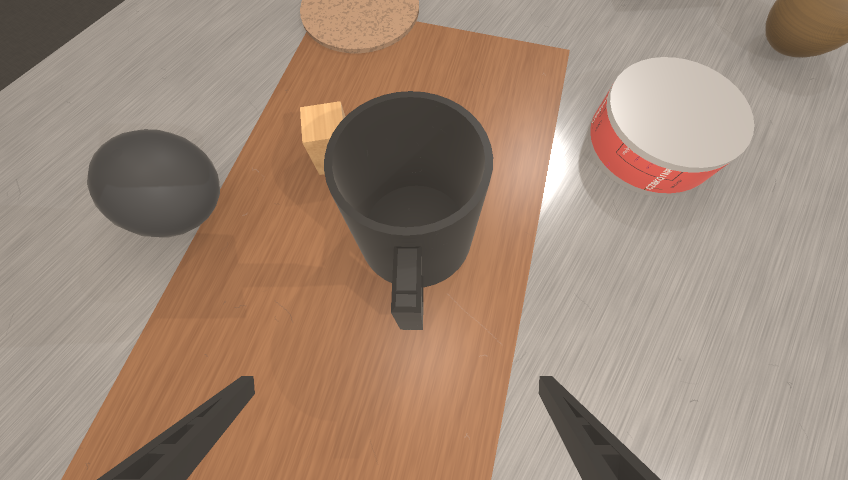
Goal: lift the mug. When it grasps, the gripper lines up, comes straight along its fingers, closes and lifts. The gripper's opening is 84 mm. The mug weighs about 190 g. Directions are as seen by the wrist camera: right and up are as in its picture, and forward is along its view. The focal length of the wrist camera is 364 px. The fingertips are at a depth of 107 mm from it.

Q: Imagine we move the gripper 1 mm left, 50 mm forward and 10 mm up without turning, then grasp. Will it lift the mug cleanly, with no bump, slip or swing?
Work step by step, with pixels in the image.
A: Open fingertips: [307, 314] and [500, 314]
Their height above the table: 58 mm
Way in: clear.
The fingers overlap it by 7 mm from their tips.
Width at the pads: 11 mm
Once gripped, the pads press on it head-on.
Weight: about 190 g
Center of mass: [412, 218]
The pads can hold that.
Answer: Yes.
